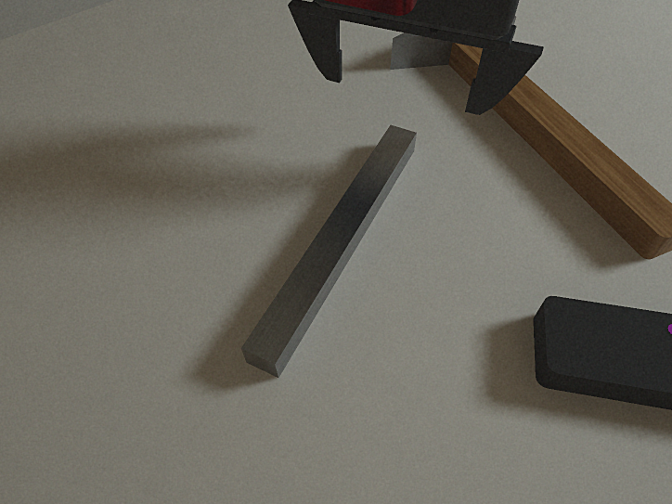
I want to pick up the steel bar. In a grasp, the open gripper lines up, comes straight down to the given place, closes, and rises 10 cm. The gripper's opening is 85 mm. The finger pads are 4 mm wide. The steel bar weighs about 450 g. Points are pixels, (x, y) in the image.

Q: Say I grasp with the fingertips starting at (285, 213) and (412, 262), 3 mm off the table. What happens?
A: It's held firmly, and lifts cleanly.
